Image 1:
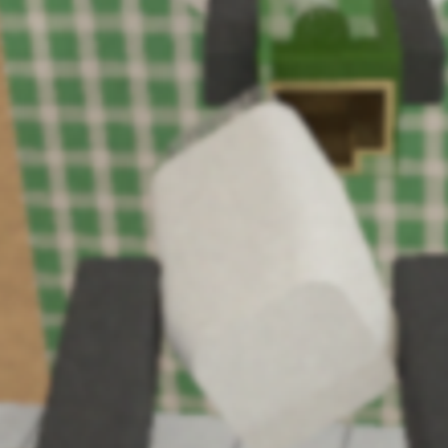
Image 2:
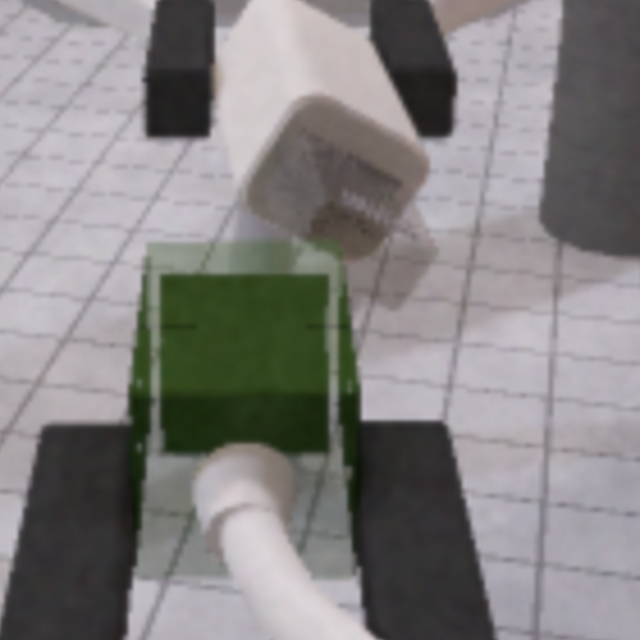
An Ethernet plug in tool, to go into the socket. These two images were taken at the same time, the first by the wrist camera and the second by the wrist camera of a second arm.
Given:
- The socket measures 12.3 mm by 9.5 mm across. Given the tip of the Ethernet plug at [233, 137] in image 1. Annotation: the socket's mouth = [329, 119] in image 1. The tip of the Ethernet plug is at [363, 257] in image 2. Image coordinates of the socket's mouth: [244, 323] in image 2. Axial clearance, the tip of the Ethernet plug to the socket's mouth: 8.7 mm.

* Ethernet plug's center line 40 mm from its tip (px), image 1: [278, 309]
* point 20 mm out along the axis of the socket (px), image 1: [336, 202]
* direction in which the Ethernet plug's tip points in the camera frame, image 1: [-0.10, -0.40, 0.91]
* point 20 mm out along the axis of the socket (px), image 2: [243, 229]
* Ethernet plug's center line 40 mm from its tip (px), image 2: [297, 82]
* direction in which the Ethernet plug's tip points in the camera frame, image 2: [0.11, 0.51, -0.85]
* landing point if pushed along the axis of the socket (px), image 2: [370, 300]
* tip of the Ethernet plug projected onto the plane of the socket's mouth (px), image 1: [234, 103]
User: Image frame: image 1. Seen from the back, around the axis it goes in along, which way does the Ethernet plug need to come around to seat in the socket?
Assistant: Clockwise
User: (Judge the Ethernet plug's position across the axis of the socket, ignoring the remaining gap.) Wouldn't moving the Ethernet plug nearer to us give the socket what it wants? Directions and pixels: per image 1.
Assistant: No
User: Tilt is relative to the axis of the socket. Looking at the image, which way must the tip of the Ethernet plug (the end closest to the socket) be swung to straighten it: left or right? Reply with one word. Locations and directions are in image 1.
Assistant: right
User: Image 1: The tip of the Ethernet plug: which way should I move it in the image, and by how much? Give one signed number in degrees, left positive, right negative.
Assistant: -6°
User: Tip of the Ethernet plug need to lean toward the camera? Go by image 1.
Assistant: Yes
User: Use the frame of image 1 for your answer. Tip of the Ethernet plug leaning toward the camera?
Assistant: No
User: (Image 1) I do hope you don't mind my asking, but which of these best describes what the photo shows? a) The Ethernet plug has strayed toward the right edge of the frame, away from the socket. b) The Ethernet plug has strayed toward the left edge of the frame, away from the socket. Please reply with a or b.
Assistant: b
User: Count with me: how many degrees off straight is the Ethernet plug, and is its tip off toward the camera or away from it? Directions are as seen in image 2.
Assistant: 5 degrees, away from the camera.
